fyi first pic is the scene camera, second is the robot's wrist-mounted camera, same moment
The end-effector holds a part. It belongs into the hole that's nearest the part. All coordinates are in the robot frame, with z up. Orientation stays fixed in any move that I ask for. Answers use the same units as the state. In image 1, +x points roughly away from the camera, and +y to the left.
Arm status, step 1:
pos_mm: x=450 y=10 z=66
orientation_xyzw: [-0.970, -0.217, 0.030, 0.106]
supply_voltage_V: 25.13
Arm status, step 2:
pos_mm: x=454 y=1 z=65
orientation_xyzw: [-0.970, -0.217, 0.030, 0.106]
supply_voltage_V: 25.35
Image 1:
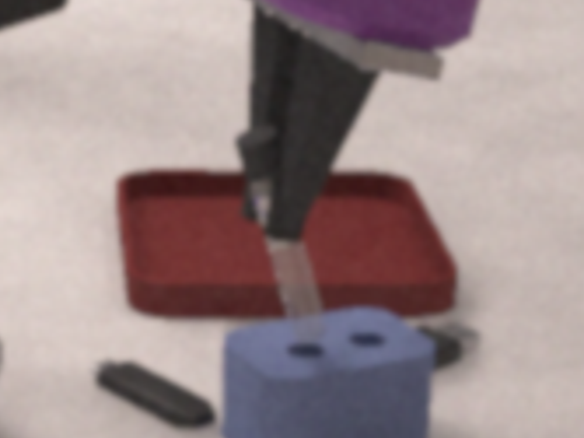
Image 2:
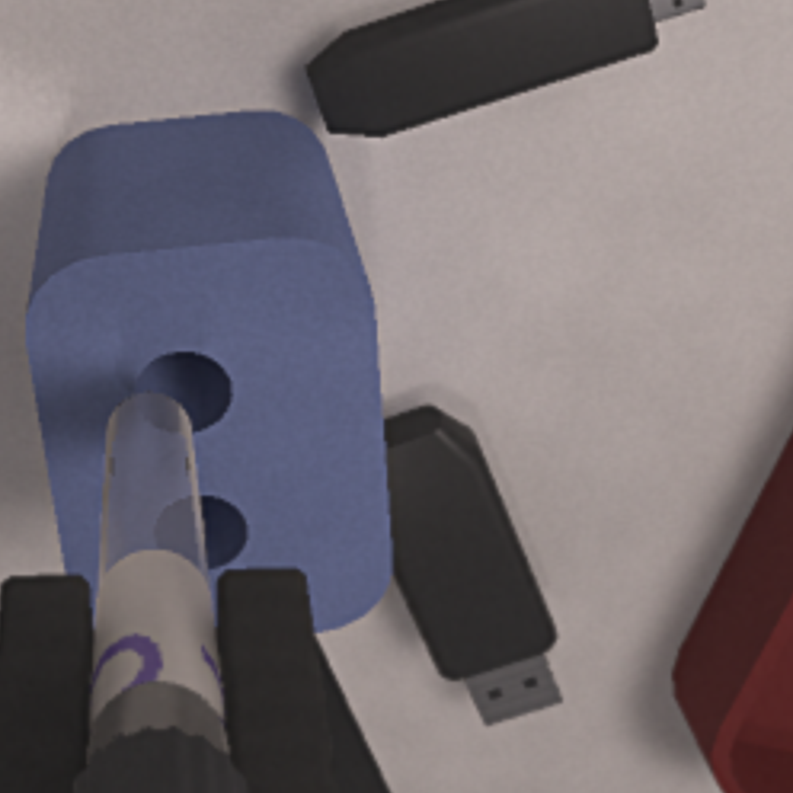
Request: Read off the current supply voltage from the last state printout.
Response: 25.35 V
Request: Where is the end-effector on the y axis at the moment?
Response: 1 mm
